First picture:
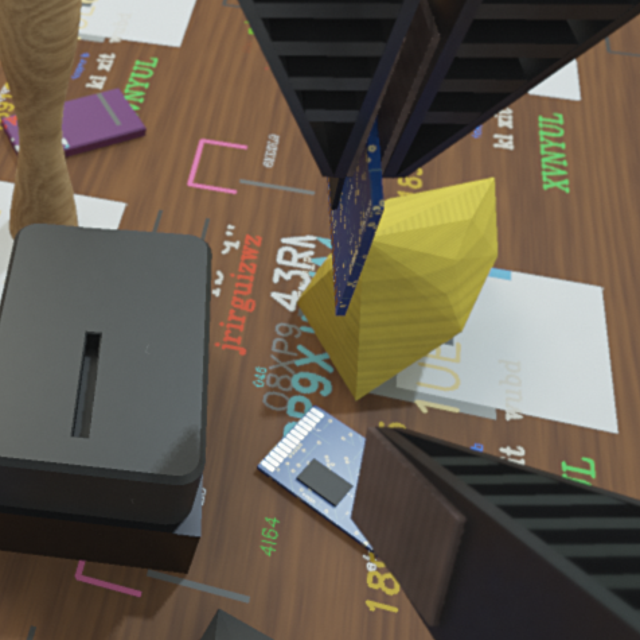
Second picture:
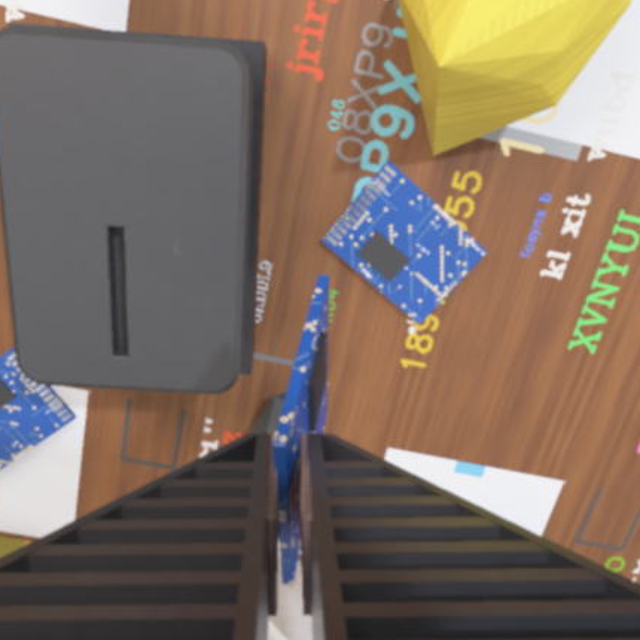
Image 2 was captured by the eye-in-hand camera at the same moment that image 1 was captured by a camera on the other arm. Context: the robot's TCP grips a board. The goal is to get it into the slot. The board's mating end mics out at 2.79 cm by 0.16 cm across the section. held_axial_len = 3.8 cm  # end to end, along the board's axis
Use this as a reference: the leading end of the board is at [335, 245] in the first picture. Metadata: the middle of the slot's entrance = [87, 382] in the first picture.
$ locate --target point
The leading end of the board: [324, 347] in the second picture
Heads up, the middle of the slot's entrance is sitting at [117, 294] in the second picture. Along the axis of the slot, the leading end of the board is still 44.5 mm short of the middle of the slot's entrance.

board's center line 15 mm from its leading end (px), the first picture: [347, 203]
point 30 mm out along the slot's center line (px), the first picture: [89, 296]
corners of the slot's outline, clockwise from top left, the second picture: [107, 227], [123, 228], [127, 357], [112, 356]
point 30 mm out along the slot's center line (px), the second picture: [82, 333]
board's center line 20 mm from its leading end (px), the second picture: [305, 426]
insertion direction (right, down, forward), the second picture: [-0.01, -0.40, 0.92]
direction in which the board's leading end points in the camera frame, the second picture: [0.16, -0.66, 0.73]
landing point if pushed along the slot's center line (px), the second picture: [314, 285]
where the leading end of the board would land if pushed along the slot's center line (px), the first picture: [280, 384]
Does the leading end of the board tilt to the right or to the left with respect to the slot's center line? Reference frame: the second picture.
right
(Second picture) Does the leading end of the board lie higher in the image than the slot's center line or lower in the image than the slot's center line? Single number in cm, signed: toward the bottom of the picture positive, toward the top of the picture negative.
-0.2
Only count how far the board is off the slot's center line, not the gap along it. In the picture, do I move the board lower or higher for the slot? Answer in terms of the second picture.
Move it lower in the picture.
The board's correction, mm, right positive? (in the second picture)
-45 mm
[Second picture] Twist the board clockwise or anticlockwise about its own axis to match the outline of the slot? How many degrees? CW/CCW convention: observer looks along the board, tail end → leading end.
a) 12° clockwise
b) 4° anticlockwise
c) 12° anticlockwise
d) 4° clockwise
d
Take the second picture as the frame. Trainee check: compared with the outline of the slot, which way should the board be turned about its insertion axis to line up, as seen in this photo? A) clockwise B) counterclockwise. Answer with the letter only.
A
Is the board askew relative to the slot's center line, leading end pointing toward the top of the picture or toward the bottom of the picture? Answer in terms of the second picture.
up
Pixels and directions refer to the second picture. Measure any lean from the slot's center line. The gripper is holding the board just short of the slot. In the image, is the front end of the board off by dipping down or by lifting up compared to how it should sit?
up
